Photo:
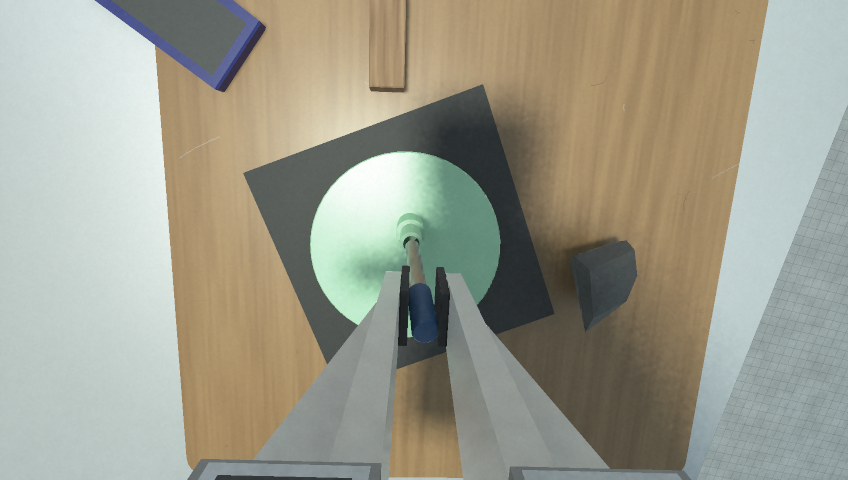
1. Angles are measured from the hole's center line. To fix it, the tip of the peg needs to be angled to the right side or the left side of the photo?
It needs to be angled to the right side.

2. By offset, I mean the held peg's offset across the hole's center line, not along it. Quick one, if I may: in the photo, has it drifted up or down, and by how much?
Up, 1.4 mm

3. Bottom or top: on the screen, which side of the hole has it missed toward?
top

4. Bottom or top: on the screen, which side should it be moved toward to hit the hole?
bottom

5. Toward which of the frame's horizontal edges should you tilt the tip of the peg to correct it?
Toward the bottom edge
